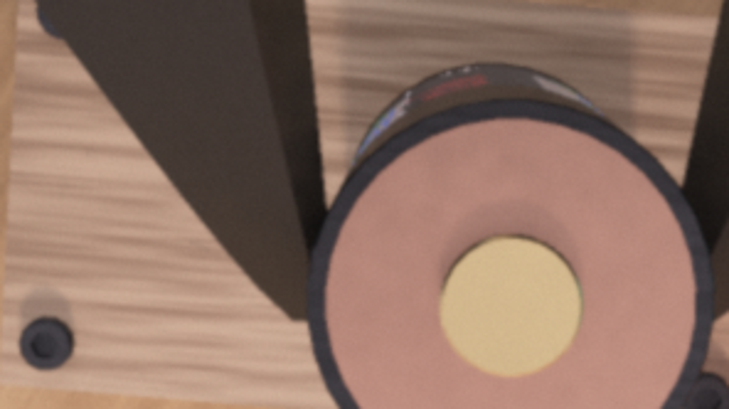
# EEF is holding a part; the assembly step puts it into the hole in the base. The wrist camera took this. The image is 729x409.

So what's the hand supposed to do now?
It's lined up and straight, so push it straight in.

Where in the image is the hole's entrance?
(490, 209)

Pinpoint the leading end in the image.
(491, 210)

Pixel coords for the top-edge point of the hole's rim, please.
(491, 62)

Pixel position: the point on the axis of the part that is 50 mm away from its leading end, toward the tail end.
(506, 281)

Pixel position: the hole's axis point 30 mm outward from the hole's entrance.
(497, 247)

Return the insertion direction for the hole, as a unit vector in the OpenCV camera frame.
[0.00, -0.14, 0.99]

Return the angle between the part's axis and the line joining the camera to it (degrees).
7°

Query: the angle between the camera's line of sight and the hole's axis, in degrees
7°

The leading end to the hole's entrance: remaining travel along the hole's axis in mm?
Hard to tell when looking along the axis: roughly 0 to 5 mm. A look from the side would settle it.

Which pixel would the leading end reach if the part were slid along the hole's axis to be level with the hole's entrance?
(490, 208)

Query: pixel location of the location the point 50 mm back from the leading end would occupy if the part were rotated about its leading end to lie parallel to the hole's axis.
(503, 283)
